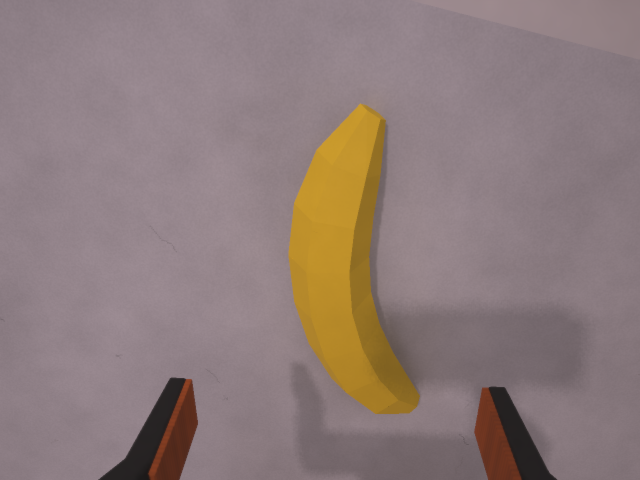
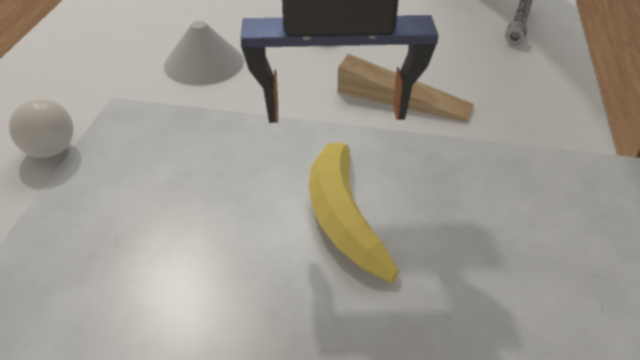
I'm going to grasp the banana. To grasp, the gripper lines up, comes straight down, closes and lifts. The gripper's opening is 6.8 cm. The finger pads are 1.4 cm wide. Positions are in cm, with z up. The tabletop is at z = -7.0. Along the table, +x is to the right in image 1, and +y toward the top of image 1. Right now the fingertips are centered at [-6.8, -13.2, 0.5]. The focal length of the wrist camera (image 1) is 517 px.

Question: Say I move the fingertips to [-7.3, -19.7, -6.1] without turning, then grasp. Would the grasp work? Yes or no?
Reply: No

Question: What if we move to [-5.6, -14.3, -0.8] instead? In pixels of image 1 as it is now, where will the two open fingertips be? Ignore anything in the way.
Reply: [254, 398] and [504, 405]

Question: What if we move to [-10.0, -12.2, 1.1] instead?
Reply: [44, 386] and [344, 394]

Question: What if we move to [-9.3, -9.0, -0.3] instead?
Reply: [73, 229] and [378, 234]

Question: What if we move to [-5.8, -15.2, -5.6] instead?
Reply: [270, 324] and [457, 328]
